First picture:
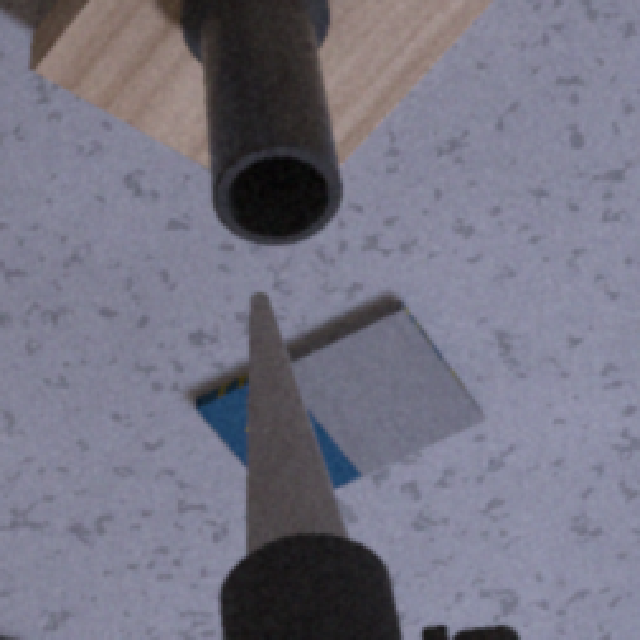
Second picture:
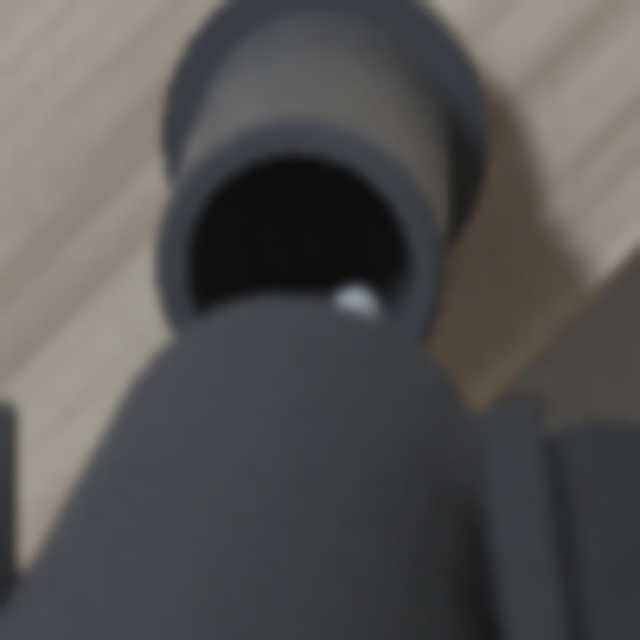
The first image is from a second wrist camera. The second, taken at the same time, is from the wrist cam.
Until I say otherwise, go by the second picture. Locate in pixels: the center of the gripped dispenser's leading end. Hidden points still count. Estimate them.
(356, 313)
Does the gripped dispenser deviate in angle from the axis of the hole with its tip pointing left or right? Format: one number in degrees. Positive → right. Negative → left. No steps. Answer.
1.9
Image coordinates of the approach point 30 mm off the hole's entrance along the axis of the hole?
(263, 447)
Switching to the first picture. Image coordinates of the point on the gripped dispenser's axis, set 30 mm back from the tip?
(302, 575)
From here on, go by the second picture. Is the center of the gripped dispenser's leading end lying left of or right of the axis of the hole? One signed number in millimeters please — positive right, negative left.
2.8
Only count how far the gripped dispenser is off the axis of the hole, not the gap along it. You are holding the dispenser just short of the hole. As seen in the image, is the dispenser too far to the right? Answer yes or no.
Yes
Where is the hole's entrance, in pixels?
(298, 269)
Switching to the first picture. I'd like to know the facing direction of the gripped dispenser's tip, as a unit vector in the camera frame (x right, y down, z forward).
[-0.10, -0.55, 0.83]
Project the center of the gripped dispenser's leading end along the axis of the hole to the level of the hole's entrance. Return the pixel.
(250, 210)
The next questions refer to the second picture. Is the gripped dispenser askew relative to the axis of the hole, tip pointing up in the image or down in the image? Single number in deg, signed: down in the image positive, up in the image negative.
1.6
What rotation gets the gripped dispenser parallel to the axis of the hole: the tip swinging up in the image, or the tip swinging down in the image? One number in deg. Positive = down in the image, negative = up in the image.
-1.6
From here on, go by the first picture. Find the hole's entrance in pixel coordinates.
(278, 197)
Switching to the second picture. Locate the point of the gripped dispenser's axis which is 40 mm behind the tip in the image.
(274, 570)
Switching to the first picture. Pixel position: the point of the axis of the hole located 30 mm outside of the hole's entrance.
(307, 429)
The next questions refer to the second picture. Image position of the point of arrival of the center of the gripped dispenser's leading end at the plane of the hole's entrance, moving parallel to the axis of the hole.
(364, 248)
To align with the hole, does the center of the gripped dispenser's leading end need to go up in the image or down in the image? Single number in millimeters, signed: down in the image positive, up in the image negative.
0.9
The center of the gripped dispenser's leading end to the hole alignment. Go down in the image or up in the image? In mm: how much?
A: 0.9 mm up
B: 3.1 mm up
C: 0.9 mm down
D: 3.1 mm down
C
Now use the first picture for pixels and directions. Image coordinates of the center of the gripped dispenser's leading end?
(259, 299)
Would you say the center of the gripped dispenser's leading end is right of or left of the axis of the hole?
left
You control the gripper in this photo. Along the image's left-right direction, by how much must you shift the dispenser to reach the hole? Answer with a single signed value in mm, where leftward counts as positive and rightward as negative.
-2.7 mm
